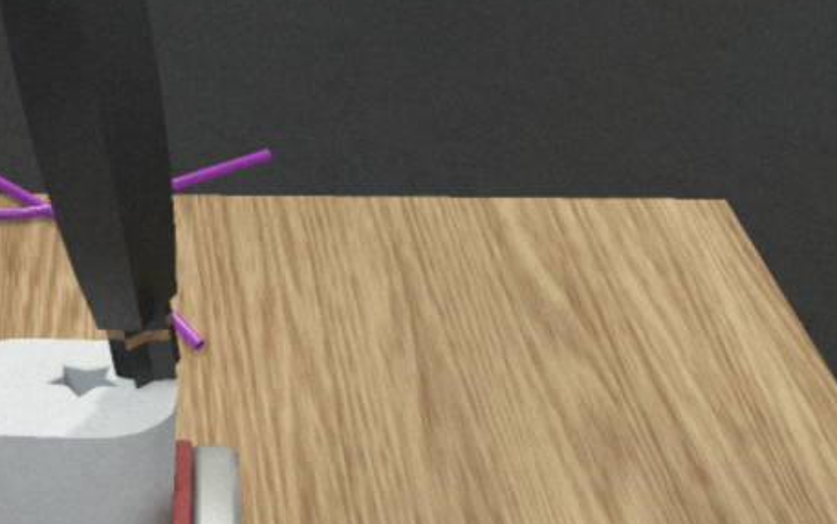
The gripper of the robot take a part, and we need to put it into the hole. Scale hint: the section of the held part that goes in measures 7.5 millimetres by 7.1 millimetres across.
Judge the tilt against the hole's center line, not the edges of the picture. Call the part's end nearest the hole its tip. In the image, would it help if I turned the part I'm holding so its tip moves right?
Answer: No
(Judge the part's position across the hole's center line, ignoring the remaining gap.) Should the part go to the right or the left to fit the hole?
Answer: It should go to the left.
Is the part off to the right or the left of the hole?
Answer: It's off to the right.
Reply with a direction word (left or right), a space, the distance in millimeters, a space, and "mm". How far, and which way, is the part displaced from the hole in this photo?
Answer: right 7.3 mm
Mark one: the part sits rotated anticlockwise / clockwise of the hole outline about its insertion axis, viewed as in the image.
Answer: clockwise
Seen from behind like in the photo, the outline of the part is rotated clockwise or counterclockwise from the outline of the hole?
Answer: clockwise
